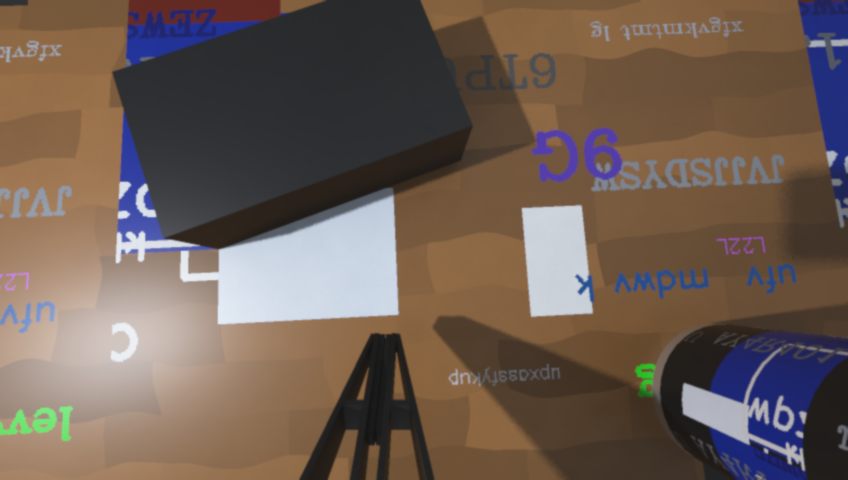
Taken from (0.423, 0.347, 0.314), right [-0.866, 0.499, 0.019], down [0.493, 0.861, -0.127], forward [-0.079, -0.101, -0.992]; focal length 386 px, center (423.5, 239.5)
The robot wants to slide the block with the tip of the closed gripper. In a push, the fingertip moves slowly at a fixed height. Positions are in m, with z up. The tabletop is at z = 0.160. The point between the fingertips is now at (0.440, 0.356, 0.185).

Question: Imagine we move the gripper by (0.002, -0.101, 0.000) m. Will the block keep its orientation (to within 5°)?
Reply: No

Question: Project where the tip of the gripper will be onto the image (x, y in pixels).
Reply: (240, 86)

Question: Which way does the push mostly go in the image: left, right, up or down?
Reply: up
